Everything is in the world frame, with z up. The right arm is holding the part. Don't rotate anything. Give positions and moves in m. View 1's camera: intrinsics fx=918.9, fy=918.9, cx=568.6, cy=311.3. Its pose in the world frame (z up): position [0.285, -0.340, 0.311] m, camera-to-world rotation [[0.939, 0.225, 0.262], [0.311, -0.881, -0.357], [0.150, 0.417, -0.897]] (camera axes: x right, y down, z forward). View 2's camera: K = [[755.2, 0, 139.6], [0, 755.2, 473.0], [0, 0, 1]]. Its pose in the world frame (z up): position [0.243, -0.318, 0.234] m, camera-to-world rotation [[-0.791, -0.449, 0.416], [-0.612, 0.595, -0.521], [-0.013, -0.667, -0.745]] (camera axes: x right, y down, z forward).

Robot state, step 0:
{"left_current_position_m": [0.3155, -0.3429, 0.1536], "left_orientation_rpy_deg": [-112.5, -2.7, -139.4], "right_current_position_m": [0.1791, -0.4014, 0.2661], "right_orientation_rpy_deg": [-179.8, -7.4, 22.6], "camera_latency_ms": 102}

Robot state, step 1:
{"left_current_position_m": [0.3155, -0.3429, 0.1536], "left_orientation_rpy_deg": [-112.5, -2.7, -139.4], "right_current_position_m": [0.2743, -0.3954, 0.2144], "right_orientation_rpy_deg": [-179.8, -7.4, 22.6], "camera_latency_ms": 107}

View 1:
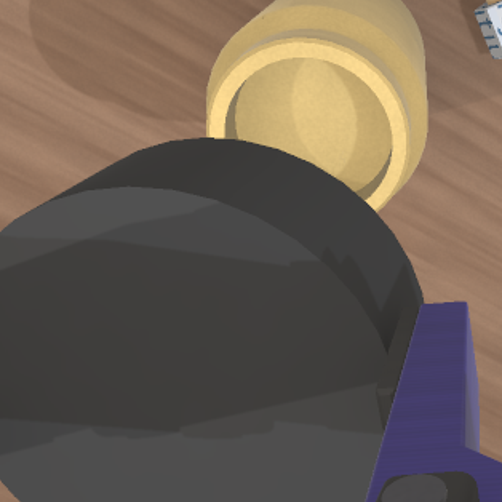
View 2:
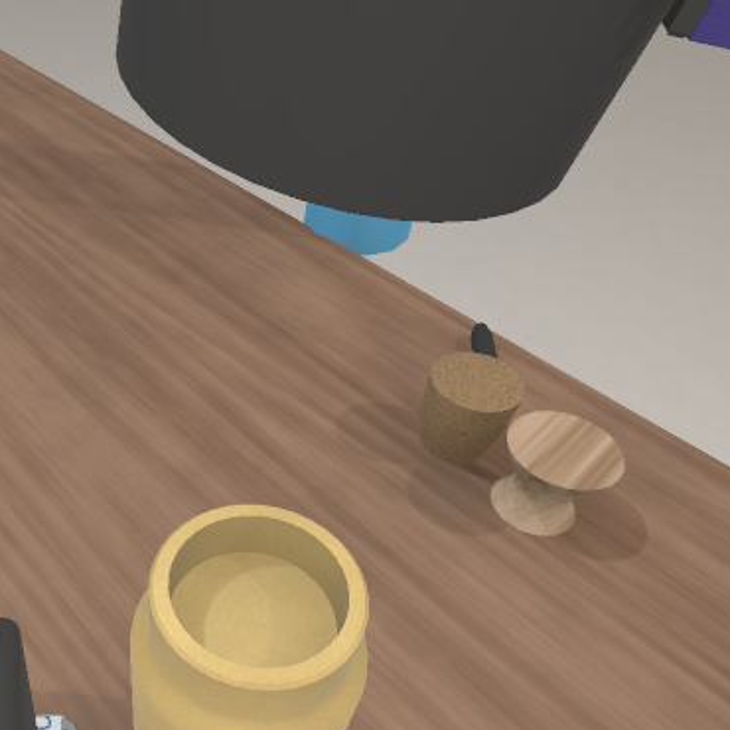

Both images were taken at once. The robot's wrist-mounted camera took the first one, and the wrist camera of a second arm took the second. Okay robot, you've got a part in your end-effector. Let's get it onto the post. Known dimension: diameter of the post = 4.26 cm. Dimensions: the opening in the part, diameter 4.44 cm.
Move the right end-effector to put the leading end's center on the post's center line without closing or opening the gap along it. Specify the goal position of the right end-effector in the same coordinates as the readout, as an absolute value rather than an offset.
[0.2736, -0.3958, 0.2144]
